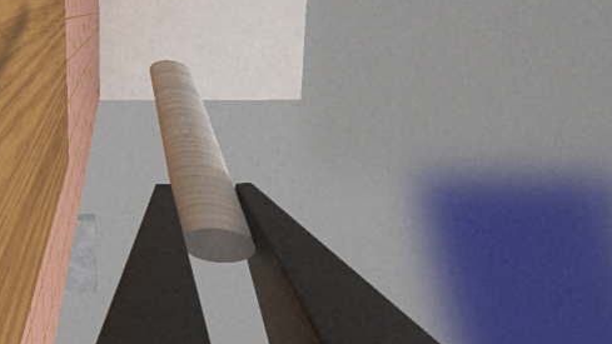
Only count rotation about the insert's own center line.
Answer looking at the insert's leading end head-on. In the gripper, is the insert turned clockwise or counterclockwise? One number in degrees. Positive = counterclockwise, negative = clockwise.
14
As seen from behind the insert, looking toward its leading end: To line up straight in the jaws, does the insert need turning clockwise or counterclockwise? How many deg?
14° counterclockwise
